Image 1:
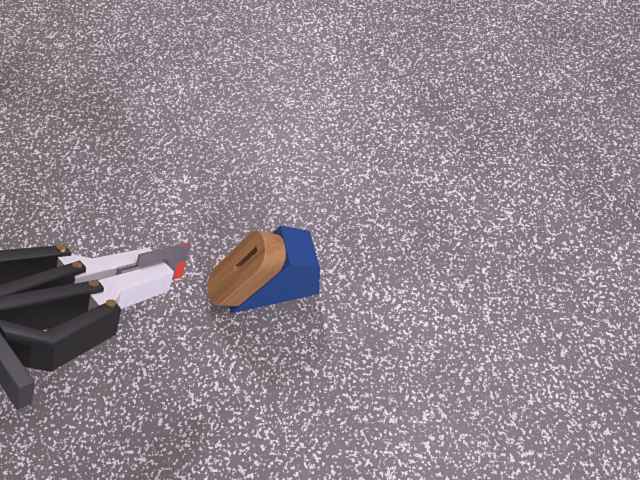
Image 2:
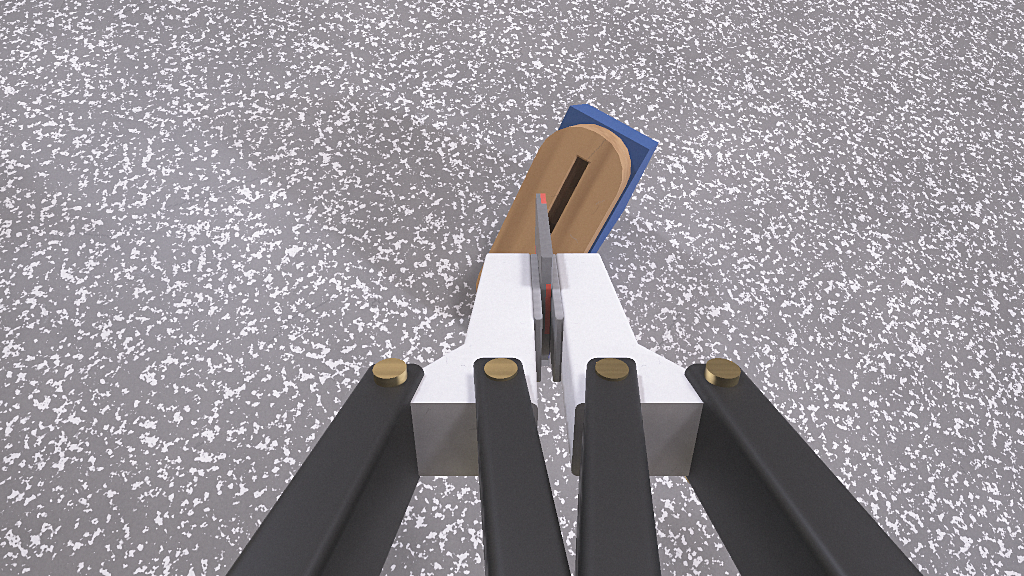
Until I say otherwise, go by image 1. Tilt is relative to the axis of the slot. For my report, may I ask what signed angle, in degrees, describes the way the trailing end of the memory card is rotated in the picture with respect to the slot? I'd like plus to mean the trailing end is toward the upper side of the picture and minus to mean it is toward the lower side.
-19°
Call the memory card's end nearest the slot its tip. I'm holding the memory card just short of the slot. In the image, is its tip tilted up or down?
Up
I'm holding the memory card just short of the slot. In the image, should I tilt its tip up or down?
Down
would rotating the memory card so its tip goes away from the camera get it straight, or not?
no
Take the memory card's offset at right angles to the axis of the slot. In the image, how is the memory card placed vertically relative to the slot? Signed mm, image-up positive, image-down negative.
-5.4 mm
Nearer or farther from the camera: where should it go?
farther
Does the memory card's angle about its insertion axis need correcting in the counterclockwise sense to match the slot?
No.
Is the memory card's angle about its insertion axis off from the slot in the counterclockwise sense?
Yes.
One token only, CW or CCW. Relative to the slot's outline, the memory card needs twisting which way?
CW
